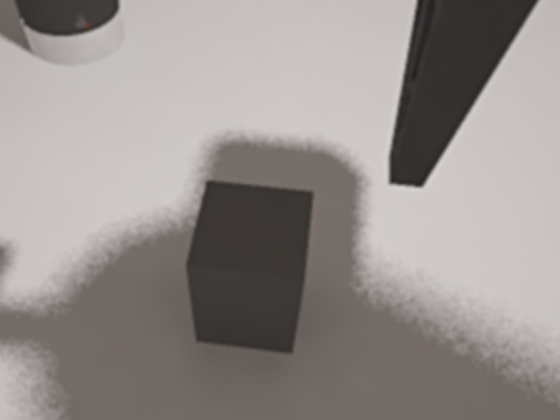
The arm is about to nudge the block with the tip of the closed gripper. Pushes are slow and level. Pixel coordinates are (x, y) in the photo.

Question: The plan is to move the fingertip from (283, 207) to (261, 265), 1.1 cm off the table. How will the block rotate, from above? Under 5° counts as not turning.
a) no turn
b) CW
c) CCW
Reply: a
